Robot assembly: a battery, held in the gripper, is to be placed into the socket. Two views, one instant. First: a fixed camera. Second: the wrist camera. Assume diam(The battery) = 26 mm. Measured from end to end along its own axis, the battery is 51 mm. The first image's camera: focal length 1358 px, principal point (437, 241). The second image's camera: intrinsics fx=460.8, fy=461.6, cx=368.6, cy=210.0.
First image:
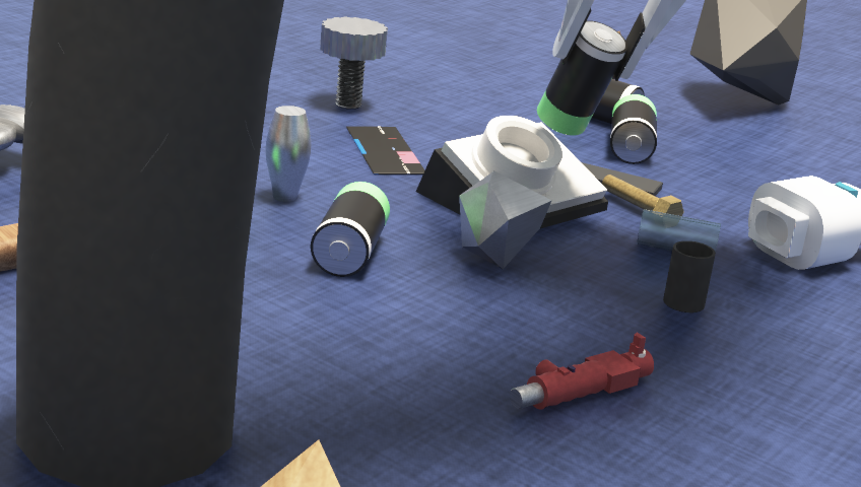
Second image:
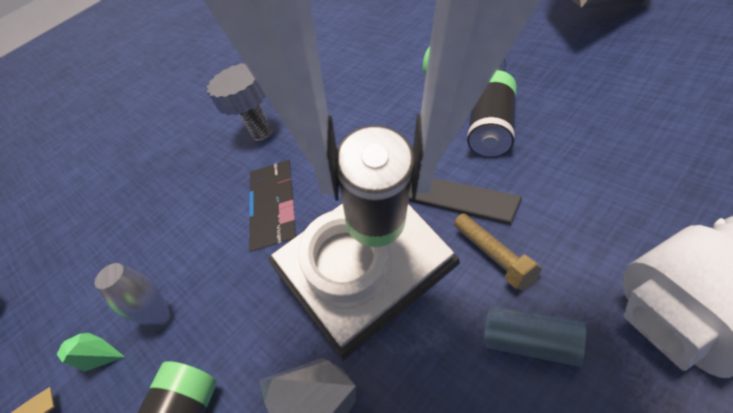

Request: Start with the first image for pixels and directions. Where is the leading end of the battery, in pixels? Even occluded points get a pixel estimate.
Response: (561, 118)

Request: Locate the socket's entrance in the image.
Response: (525, 141)

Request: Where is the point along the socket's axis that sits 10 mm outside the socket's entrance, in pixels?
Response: (532, 125)

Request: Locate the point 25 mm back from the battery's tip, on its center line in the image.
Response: (581, 78)

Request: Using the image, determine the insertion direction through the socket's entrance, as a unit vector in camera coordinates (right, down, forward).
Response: [-0.34, 0.72, 0.61]

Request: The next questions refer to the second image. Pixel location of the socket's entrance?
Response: (343, 250)

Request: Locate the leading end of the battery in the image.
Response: (375, 218)

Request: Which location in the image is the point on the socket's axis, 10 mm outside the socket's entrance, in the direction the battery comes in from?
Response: (341, 242)

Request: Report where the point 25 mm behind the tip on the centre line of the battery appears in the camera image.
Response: (375, 192)

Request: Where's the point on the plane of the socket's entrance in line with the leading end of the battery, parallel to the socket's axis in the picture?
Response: (375, 229)

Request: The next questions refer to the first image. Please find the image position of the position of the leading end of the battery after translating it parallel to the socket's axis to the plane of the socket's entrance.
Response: (551, 137)

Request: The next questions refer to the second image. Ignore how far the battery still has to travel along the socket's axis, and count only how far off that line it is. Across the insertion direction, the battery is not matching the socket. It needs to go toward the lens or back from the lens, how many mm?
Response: Toward the lens, 8 mm.

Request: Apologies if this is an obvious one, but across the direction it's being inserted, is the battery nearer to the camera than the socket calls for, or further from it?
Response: further

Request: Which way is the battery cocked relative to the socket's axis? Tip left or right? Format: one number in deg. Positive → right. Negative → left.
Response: 0.0

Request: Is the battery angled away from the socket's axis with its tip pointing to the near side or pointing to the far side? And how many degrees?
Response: 0.0°
